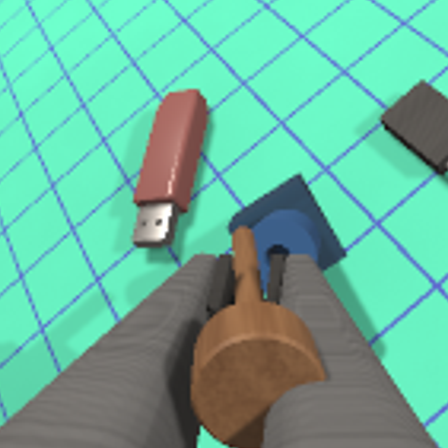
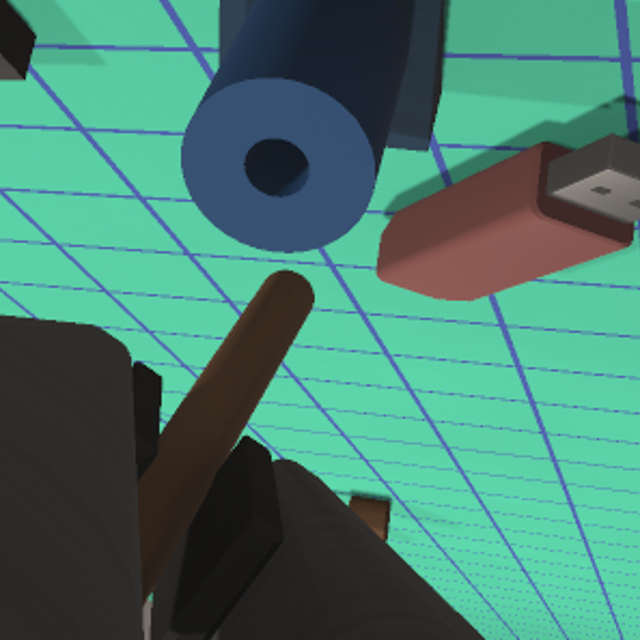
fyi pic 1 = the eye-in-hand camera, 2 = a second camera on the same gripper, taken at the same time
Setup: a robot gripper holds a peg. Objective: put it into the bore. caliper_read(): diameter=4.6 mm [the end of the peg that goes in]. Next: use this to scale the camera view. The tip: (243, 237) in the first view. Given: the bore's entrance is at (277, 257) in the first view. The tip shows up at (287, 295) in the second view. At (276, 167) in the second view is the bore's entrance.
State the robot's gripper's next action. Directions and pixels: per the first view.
Swing the peg's tail end 9° left and 8° up in the image, pivoting on its tip. Shift the peg 6 mm right and 5 mm down in the image. Then guide it straight in.
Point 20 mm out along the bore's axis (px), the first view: (268, 272)
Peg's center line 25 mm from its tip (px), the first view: (246, 274)
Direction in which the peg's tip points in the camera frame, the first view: [-0.16, -0.17, 0.97]
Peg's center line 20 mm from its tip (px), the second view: (224, 396)
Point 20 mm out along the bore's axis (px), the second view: (227, 293)
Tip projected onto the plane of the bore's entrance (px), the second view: (302, 249)
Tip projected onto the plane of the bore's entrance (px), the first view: (248, 233)
